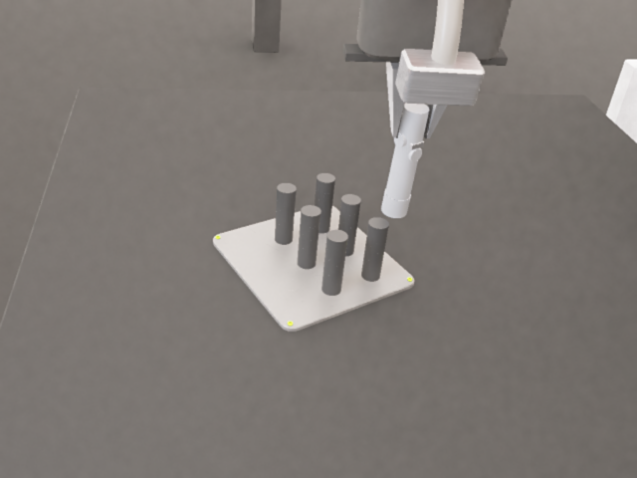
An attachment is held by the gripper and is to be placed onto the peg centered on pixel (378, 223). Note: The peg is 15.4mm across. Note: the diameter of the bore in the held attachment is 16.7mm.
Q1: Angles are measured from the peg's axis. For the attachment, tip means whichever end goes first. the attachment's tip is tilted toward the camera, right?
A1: no

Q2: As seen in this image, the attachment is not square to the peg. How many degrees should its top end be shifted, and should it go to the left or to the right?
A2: 2.3 degrees, to the left

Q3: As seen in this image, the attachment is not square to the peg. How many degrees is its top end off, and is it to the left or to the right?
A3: 2.3 degrees, to the right

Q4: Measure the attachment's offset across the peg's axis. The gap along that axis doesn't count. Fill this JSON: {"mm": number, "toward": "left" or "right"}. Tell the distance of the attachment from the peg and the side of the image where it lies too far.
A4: {"mm": 10, "toward": "right"}

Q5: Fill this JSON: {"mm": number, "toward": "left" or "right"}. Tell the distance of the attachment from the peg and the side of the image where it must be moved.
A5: {"mm": 10, "toward": "left"}

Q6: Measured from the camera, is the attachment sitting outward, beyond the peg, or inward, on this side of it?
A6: Outward

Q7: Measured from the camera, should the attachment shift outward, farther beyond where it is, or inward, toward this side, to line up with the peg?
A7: Inward
